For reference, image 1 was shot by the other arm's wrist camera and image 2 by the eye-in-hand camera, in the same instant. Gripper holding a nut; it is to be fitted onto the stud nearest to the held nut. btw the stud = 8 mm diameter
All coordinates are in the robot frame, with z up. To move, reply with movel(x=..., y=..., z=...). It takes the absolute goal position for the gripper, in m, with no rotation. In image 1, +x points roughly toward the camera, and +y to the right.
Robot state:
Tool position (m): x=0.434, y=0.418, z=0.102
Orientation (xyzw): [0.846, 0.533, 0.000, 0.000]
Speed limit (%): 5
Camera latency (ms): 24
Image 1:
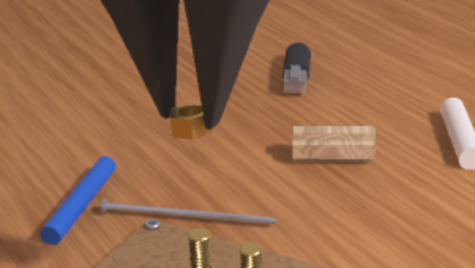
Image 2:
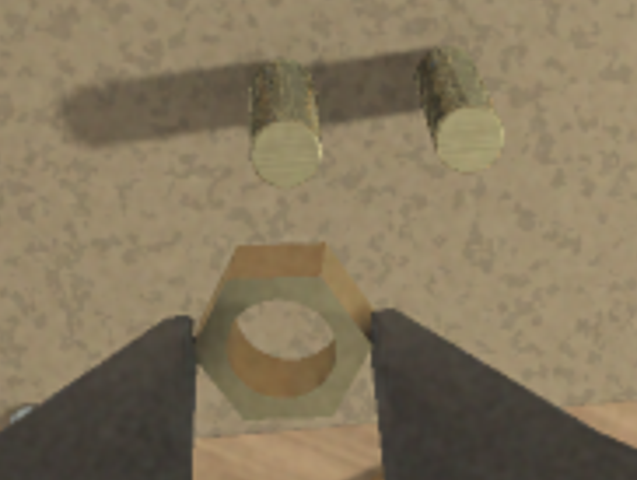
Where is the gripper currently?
x=0.434, y=0.418, z=0.102

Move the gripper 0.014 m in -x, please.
movel(x=0.420, y=0.418, z=0.102)

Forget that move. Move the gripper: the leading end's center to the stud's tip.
movel(x=0.434, y=0.418, z=0.063)

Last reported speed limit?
5%
